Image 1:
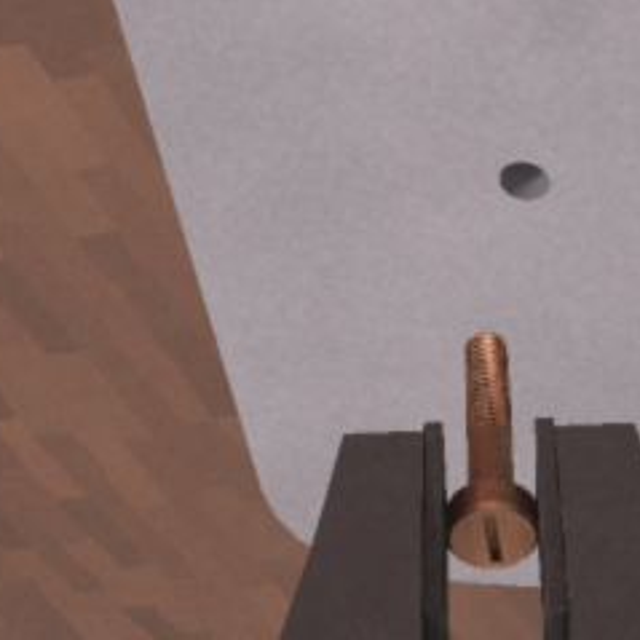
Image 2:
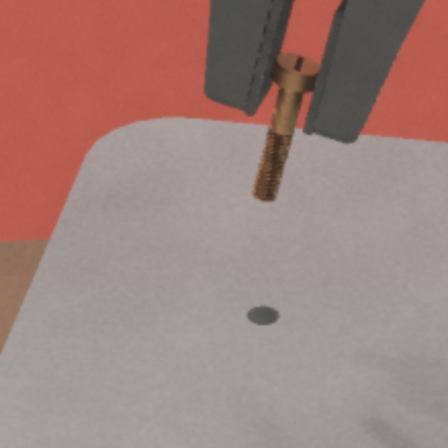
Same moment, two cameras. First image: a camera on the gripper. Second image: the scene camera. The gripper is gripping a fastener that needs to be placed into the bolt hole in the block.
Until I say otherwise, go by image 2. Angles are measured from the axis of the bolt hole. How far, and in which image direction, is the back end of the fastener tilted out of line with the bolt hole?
12° to the right

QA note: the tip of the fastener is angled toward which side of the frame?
Left

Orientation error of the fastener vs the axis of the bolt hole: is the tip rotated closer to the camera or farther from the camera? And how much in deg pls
closer, 5 degrees
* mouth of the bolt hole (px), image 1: (524, 181)
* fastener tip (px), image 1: (486, 347)
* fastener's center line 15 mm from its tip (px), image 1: (492, 512)
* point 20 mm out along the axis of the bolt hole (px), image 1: (481, 386)
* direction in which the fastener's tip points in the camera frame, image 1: [-0.03, -0.50, 0.87]
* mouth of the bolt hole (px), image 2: (263, 315)
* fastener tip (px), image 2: (263, 196)
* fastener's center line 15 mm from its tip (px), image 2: (294, 80)
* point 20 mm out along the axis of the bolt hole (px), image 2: (265, 171)
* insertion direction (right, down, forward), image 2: [0.00, 0.83, 0.56]
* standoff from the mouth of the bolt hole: 16.6 mm
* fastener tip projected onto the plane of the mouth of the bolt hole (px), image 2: (261, 315)
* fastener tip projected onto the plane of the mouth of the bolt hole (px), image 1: (521, 180)
